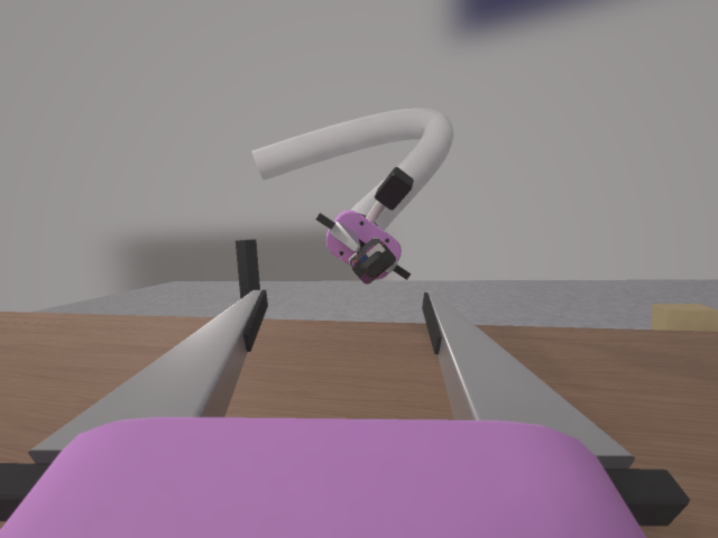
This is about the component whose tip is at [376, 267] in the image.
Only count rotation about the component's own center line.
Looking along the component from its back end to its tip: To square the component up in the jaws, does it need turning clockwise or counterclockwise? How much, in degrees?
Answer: Clockwise, 15 degrees
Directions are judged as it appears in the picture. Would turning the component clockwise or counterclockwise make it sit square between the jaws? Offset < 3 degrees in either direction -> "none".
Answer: Counterclockwise
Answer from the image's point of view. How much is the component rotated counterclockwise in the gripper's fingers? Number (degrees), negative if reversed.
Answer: -15
